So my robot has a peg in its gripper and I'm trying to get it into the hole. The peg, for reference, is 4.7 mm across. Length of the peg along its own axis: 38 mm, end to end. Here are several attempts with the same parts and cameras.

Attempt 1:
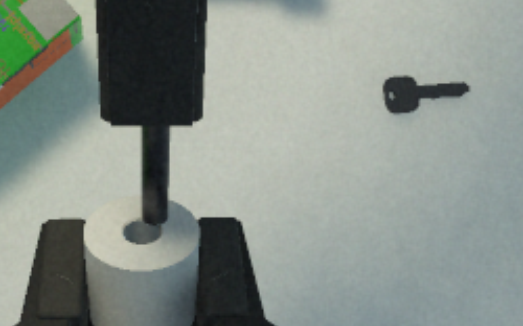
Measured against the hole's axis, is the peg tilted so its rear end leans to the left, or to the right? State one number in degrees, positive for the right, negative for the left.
0
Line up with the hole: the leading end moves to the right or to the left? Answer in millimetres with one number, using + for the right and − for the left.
-2.3
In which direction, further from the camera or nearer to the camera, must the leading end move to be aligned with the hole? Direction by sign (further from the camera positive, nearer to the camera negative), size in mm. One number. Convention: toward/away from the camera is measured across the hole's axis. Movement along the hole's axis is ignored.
-2.8
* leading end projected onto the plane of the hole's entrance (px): (154, 220)
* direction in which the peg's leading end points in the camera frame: [0.00, 0.78, 0.62]

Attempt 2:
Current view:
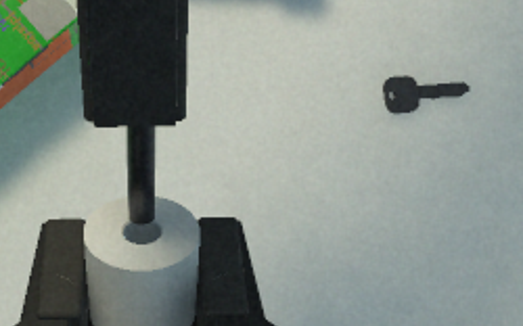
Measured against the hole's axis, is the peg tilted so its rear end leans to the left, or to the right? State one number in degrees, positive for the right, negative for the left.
0
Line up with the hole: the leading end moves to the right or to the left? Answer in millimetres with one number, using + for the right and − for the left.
0.0
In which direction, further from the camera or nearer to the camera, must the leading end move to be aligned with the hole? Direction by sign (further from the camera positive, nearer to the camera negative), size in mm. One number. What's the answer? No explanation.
-3.1
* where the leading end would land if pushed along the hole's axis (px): (141, 219)
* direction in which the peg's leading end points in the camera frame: [0.01, 0.78, 0.63]
